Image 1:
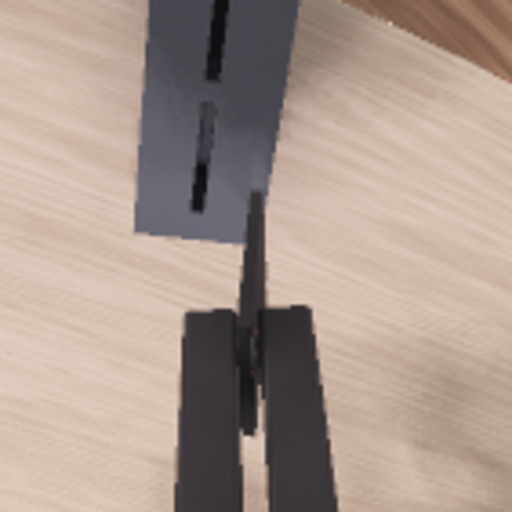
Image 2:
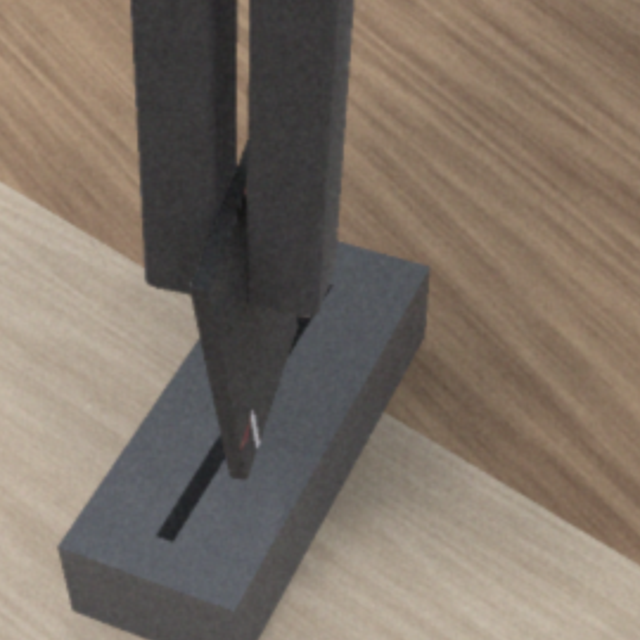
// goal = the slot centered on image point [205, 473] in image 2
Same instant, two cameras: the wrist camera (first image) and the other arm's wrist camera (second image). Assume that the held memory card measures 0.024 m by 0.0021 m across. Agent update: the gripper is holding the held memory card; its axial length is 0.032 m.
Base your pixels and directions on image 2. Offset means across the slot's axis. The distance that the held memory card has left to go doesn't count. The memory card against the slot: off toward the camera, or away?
toward the camera
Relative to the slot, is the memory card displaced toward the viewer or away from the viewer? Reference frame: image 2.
Toward the viewer
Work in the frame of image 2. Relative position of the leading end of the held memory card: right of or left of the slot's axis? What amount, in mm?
right, 8.3 mm
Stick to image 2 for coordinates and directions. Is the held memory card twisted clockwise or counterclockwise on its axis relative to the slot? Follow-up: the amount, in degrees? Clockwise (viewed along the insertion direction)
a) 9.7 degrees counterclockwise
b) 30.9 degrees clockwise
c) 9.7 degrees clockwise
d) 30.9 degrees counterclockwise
a
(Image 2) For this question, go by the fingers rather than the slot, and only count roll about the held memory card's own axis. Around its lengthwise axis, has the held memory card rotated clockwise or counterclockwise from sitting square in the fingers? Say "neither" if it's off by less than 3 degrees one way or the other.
neither
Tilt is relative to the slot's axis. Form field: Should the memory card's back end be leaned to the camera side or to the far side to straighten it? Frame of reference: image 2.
The back end should be leaned 2.8° to the far side.
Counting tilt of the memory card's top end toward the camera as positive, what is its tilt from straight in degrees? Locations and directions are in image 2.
2.8°
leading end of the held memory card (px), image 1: (259, 246)
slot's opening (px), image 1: (203, 159)
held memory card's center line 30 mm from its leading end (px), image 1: (247, 376)
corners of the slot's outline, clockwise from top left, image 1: (202, 101), (217, 102), (203, 213), (190, 212)
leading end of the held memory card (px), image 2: (265, 401)
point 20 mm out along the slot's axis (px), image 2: (195, 370)
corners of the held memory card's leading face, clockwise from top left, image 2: (281, 327), (297, 329), (247, 481), (230, 478)
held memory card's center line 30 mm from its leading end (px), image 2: (233, 218)
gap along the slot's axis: 22.2 mm
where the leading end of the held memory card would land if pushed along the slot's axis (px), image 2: (270, 515)
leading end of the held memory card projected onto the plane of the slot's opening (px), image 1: (259, 180)
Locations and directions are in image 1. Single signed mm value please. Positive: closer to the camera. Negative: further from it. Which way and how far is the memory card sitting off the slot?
-4.0
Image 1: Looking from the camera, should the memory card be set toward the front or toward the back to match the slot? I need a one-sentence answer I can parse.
It should be set toward the front.
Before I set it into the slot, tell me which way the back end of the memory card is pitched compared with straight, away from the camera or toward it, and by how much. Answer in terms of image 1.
Away from the camera by 4.4°
